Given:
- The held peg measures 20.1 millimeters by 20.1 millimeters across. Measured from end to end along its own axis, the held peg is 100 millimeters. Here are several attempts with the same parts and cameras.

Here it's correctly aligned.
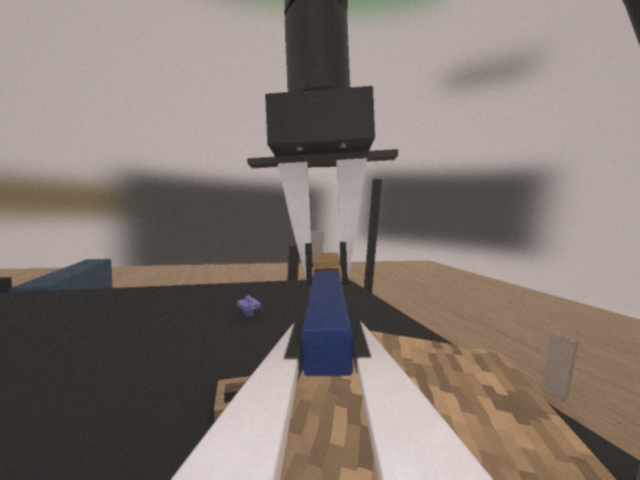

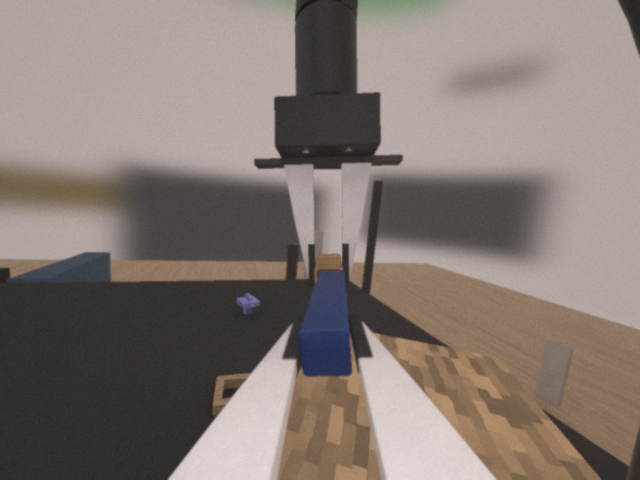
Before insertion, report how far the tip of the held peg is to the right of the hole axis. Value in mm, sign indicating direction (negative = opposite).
3

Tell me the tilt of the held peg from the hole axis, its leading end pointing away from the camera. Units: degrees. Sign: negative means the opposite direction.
0

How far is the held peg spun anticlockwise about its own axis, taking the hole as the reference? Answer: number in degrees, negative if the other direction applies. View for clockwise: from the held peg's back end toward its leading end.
4

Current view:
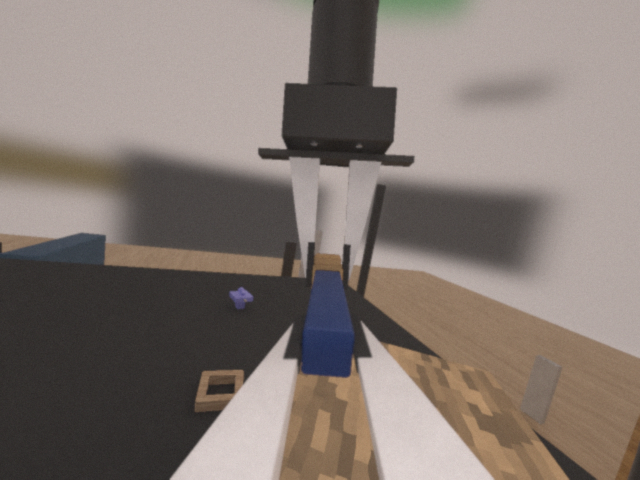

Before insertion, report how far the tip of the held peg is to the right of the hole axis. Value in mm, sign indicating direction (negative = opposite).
0

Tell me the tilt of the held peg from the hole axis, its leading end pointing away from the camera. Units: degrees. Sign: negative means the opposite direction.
0

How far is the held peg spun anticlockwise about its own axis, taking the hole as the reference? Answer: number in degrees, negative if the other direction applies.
0

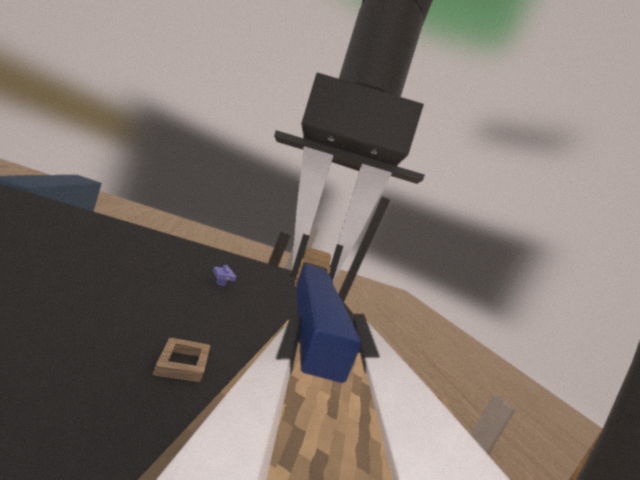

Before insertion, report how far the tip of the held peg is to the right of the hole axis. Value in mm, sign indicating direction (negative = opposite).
0

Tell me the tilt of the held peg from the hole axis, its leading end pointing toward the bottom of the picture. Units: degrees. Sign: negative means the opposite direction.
-4

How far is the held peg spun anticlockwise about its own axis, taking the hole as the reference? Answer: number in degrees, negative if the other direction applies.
-3
